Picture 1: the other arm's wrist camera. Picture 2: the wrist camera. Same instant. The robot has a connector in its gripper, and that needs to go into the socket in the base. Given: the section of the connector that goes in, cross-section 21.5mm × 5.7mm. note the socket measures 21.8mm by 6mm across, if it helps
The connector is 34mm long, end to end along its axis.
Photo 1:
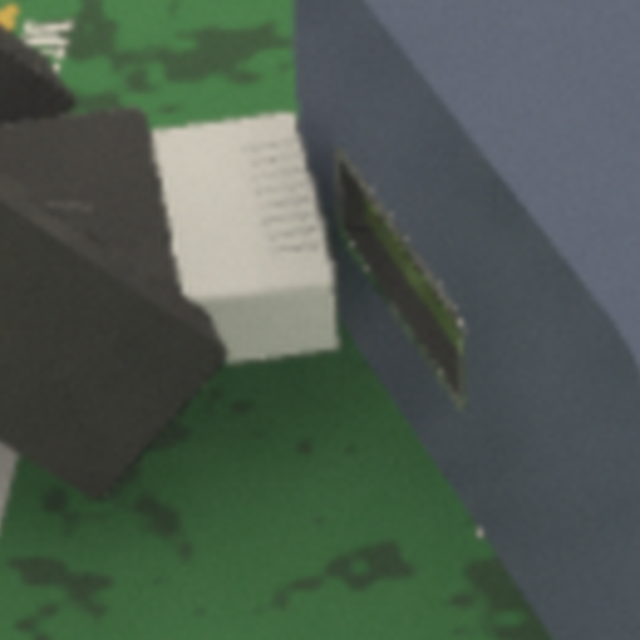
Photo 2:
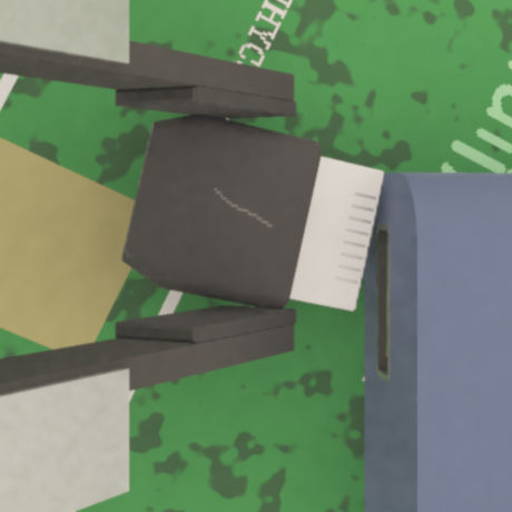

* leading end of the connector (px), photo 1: (316, 226)
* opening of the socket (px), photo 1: (399, 275)
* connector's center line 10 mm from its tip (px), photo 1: (171, 247)
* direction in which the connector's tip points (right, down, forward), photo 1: [0.99, -0.13, -0.04]
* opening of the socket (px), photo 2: (383, 301)
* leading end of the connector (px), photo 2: (365, 240)
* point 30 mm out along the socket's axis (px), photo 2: (180, 307)
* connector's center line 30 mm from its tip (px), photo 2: (167, 197)
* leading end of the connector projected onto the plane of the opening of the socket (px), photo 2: (381, 240)
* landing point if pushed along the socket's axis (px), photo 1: (350, 218)
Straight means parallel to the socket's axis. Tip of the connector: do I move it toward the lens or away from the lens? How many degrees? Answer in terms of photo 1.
Away from the lens, 10°
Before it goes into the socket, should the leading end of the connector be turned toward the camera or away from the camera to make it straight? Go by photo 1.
away
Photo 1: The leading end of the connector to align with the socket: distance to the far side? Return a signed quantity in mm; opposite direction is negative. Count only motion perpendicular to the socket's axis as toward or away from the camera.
-8.1
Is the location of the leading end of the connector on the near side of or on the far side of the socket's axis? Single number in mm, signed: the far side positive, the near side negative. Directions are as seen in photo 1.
8.1
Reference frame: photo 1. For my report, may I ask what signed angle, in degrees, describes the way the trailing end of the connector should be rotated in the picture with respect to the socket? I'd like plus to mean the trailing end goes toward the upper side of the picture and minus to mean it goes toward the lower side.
-7°
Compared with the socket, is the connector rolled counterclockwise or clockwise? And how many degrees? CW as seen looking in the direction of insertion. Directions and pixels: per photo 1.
0 degrees
